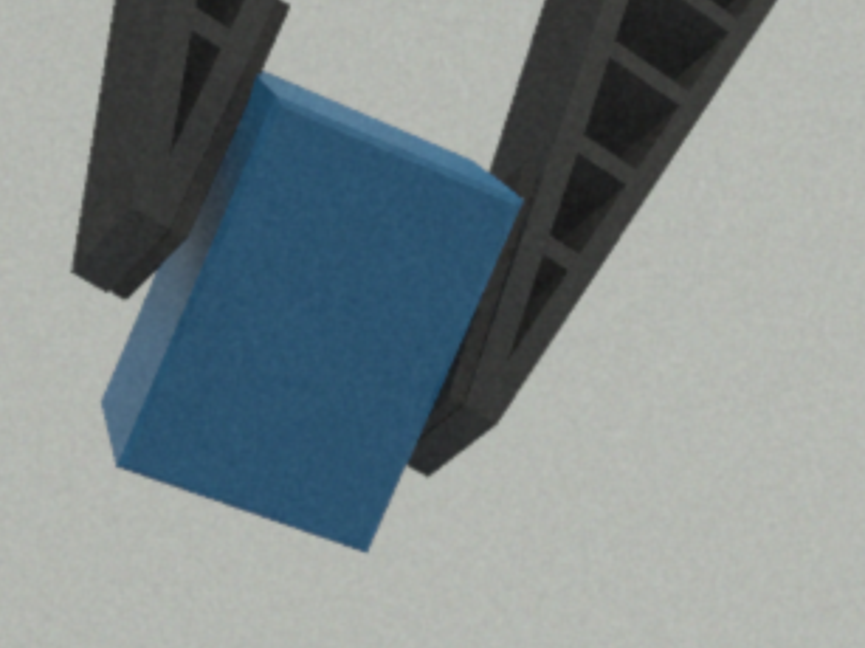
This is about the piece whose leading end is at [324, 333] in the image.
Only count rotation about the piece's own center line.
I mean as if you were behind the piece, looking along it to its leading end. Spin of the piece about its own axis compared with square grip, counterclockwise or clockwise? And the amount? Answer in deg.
Clockwise, 10°
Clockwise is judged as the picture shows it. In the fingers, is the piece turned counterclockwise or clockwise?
Counterclockwise
